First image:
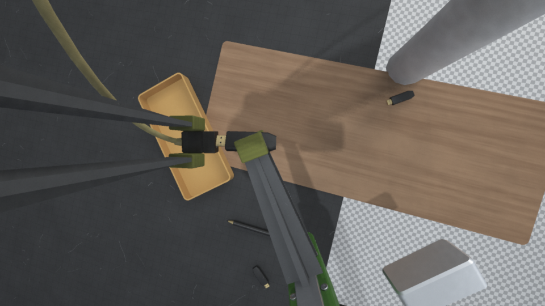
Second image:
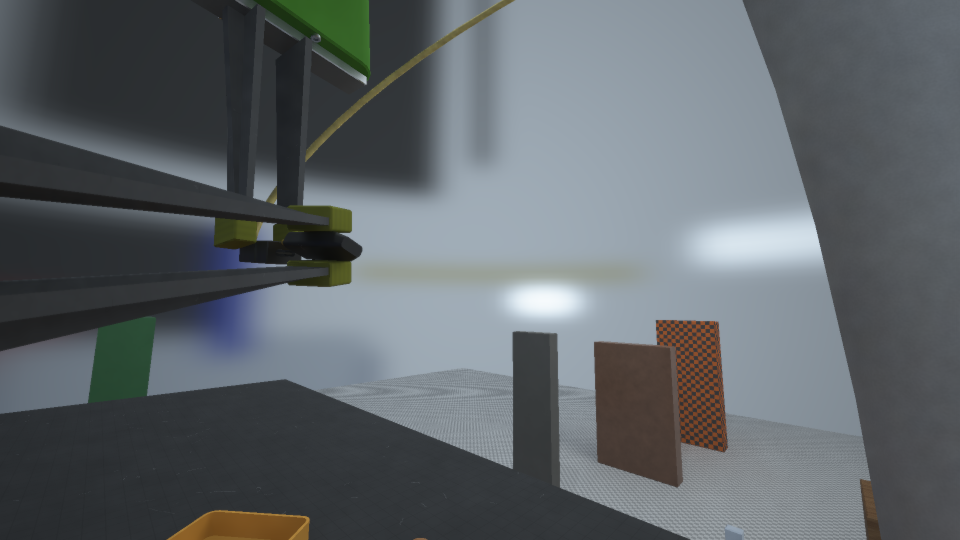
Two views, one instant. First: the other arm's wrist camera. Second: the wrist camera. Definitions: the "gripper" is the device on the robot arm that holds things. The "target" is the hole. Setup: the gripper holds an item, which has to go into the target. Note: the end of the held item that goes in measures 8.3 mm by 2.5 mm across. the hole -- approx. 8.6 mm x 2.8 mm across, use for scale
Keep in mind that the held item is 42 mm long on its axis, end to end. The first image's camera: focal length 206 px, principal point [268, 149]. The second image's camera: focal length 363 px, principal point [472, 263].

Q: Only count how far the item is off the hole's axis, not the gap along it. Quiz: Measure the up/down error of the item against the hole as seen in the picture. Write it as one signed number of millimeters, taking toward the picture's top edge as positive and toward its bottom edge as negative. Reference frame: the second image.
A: +3.2 mm

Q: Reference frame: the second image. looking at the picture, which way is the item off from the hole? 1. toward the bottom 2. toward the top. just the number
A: 2

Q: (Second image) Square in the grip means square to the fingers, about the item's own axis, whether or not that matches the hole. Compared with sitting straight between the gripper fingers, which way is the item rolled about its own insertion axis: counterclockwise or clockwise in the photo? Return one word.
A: clockwise

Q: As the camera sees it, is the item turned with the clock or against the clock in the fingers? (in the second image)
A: with

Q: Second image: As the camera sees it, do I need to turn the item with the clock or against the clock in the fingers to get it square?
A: against

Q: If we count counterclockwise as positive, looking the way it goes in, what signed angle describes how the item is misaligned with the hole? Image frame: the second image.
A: -25°

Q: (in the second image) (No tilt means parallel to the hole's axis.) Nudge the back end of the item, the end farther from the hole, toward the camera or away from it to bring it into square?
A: Away from it

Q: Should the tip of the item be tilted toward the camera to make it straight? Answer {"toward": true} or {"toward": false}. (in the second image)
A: {"toward": true}

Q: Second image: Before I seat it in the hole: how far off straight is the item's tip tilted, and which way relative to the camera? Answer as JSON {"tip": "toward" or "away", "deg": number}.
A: {"tip": "away", "deg": 2}

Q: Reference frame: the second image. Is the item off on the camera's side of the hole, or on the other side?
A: the other side

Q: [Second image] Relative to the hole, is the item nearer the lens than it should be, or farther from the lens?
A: Farther
